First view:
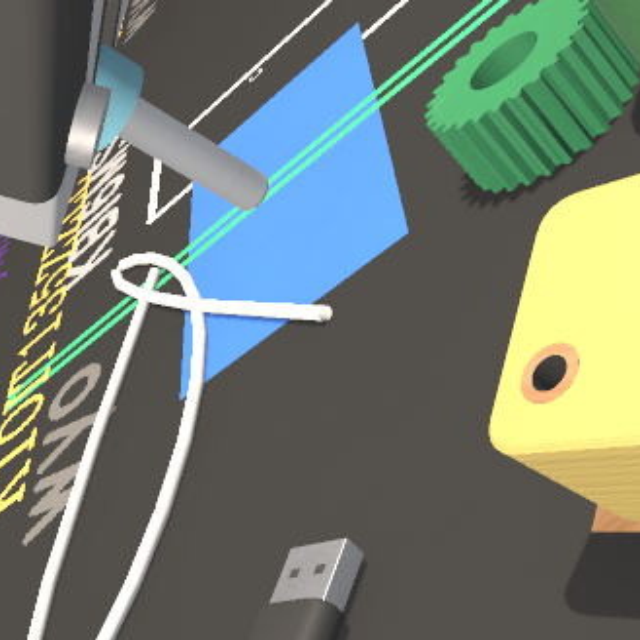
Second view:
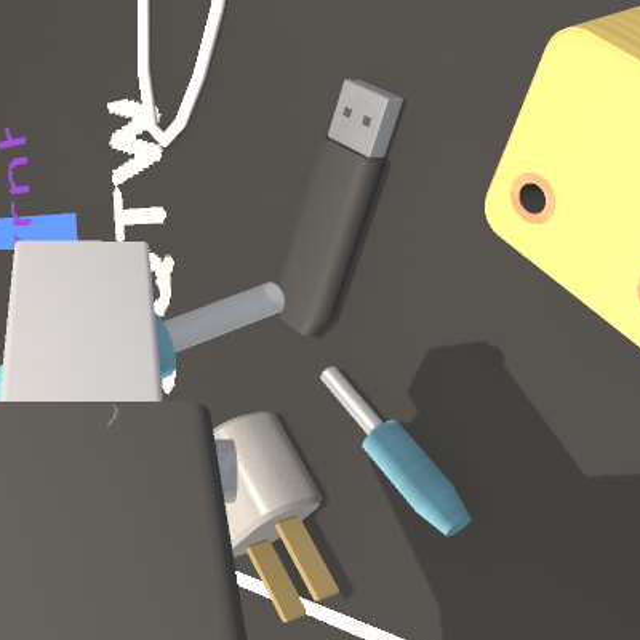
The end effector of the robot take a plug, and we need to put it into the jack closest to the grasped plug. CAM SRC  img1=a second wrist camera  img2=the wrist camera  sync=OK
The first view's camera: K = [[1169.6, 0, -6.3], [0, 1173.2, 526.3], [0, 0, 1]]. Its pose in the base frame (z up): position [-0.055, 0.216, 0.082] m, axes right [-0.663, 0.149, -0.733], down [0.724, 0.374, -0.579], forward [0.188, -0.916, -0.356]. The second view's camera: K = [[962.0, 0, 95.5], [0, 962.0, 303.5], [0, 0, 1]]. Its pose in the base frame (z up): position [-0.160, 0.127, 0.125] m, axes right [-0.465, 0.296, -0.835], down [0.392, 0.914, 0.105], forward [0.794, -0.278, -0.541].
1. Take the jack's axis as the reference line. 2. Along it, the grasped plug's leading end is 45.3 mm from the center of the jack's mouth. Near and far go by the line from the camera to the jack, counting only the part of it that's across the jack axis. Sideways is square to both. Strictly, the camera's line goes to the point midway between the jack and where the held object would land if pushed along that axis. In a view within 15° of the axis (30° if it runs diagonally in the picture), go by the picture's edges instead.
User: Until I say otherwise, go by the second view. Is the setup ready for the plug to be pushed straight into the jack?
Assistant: Yes. It's lined up and straight, so guide it straight in.
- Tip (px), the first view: [258, 195]
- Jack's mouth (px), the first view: [549, 373]
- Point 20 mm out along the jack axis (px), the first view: [430, 302]
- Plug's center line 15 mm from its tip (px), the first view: [140, 123]
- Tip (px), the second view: [278, 295]
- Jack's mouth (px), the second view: [532, 198]
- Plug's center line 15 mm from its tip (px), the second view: [177, 334]
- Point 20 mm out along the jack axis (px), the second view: [427, 238]
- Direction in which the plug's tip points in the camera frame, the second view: [0.88, -0.31, 0.37]
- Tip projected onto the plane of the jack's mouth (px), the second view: [533, 197]
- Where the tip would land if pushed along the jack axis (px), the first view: [551, 371]
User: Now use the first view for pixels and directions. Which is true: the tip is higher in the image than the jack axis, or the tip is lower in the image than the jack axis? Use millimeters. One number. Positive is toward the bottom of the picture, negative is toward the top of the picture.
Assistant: -0.3
